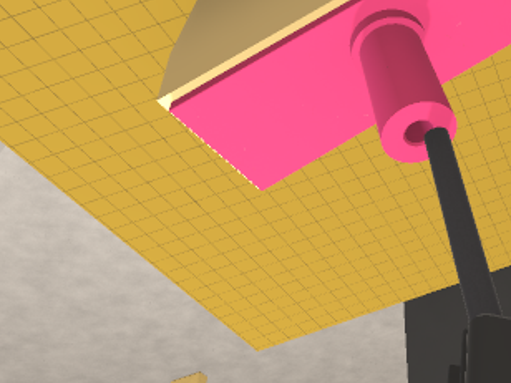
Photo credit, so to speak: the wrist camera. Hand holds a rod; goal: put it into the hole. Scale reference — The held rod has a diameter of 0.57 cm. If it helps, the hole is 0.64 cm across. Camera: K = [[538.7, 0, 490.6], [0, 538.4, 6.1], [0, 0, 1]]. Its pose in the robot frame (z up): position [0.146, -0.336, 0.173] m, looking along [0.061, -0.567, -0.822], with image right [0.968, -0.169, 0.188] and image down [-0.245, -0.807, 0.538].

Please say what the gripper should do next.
Tilt the rod's back end 4° right and 8° to the near side, pivoting on its tip. Shift the rod 3.2 mm left and 2.0 mm to the near side. Then push it straight in.
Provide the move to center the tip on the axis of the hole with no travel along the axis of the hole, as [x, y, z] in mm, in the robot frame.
[-3.1, 2.0, 0.4]
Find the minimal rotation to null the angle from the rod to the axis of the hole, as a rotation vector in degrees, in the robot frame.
[-8, 4, 1]
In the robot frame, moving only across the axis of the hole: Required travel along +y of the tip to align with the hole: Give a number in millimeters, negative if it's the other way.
2.0
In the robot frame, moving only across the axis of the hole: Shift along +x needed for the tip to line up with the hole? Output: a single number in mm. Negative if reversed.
-3.1
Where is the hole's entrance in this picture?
(419, 133)
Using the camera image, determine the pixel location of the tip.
(436, 135)
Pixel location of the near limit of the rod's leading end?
(433, 128)
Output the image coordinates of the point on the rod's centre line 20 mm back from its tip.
(457, 214)
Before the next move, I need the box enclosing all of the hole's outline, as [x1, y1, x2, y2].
[405, 121, 433, 144]
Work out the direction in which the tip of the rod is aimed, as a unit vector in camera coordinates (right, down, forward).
[-0.29, -0.59, 0.76]
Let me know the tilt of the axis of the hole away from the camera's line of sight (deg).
43
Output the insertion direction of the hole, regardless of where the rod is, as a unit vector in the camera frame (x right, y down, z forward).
[-0.34, -0.46, 0.82]
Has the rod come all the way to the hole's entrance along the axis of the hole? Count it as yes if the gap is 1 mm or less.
Yes
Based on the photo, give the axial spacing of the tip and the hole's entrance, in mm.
0.6
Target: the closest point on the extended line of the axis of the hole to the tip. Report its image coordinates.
(420, 134)
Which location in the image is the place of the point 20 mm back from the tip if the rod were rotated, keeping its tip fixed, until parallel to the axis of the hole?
(462, 204)
